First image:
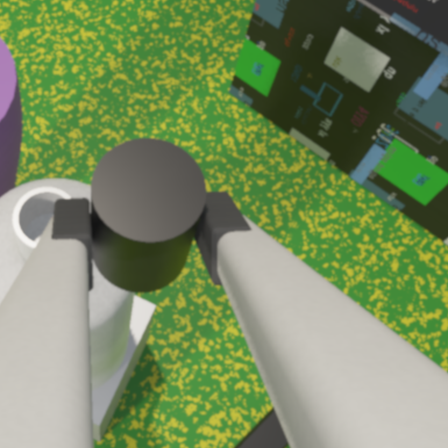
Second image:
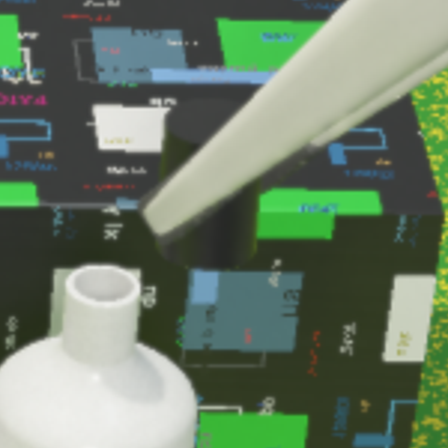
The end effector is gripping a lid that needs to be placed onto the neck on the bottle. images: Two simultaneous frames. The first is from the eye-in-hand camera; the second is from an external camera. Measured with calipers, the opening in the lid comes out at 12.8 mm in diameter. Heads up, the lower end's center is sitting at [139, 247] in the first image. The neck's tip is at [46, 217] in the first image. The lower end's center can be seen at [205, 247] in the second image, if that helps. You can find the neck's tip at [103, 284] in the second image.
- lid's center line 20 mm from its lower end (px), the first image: [147, 193]
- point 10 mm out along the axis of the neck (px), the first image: [41, 195]
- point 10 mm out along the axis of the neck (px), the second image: [108, 229]
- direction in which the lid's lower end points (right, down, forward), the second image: [-0.02, 0.86, 0.52]
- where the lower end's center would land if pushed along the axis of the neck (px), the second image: [203, 269]
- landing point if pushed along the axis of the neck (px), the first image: [138, 254]

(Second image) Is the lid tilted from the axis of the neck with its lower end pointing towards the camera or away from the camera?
towards

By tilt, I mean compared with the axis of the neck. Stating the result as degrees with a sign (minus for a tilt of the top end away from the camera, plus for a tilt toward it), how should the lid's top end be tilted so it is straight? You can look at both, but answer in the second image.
+3°

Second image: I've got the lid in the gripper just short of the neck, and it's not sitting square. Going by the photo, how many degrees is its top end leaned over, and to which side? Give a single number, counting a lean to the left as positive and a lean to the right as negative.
2°

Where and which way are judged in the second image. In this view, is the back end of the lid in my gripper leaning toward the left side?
Yes

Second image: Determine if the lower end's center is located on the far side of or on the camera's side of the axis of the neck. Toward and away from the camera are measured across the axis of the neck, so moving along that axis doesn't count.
far side

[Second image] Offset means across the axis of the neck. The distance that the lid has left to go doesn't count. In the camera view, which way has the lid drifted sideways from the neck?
To the right

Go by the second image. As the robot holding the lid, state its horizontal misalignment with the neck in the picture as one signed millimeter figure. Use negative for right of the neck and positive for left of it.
-15.0 mm

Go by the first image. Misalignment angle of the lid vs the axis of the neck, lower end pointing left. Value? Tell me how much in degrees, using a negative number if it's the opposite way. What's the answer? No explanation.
1

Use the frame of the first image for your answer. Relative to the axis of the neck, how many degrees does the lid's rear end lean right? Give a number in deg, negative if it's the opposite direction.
1
